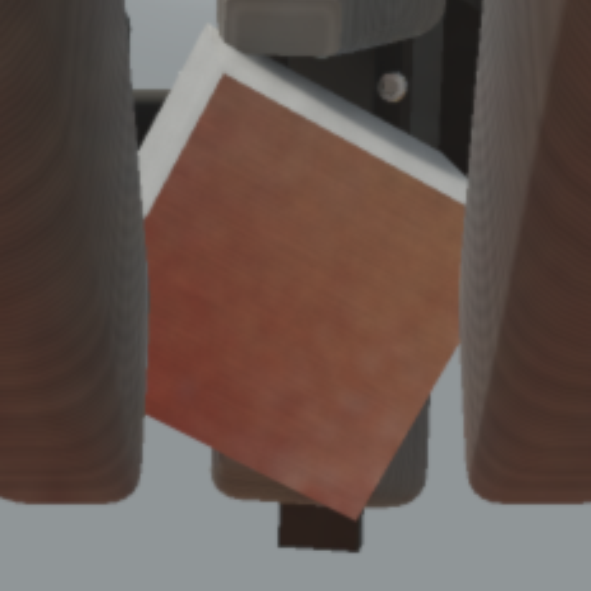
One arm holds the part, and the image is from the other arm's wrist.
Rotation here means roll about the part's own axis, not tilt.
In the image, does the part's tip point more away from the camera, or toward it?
toward

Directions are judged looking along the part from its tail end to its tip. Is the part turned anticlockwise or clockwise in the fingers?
anticlockwise
